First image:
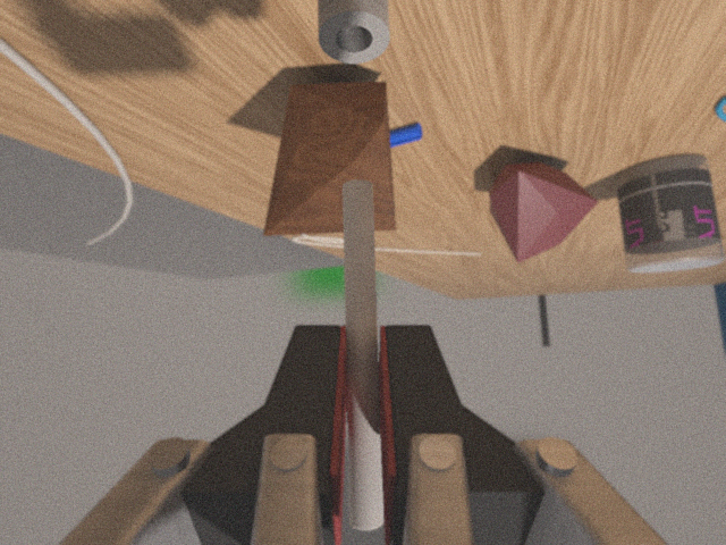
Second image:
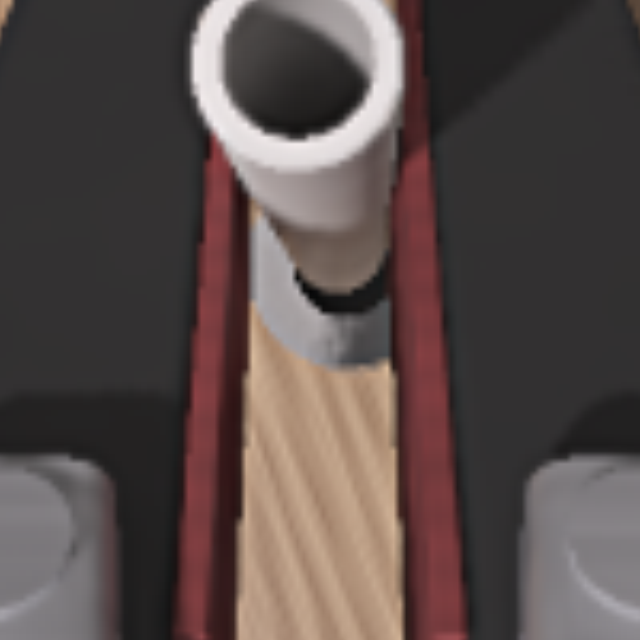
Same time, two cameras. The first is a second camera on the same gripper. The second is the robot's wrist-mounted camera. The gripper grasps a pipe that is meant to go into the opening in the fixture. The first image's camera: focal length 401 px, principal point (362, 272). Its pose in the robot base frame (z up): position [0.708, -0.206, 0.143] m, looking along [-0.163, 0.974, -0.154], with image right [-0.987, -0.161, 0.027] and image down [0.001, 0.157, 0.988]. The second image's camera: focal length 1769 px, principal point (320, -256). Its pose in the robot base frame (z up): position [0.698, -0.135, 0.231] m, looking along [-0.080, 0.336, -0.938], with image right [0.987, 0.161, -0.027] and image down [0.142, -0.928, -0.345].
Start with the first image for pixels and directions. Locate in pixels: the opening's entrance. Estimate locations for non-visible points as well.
(354, 39)
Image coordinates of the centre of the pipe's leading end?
(357, 185)
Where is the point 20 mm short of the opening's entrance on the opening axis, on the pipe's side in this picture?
(356, 121)
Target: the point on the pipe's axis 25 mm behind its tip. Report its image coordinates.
(360, 303)
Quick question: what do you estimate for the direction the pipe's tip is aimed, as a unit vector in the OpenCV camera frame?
[-0.03, -0.99, 0.15]
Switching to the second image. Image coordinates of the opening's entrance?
(344, 264)
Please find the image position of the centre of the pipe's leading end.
(336, 239)
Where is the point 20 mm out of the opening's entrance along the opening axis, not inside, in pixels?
(340, 245)
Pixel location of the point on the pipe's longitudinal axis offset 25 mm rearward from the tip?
(328, 200)
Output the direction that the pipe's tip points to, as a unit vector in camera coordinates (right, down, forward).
[0.03, 0.34, 0.94]
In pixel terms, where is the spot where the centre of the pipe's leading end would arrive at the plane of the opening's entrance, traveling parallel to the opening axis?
(344, 274)
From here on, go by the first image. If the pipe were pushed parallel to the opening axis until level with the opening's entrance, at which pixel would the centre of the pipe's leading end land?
(353, 37)
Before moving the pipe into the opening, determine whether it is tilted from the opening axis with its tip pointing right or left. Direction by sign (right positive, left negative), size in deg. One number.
0.0
